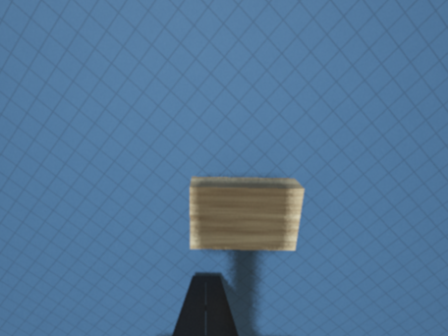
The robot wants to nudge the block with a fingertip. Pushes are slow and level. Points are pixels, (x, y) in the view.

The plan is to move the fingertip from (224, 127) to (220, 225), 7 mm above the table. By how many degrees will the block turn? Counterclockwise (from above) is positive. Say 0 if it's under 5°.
26
